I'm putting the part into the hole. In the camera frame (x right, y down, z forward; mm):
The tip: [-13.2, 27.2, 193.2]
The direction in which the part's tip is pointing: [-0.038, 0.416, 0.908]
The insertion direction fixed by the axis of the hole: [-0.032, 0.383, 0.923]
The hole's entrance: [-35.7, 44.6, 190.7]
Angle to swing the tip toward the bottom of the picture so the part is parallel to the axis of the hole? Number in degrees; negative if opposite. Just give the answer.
-2

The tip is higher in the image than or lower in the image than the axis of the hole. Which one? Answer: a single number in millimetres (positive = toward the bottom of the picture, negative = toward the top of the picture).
-17.0

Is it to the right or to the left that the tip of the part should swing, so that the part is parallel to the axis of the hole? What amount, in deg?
0°

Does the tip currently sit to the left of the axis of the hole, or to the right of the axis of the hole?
Right
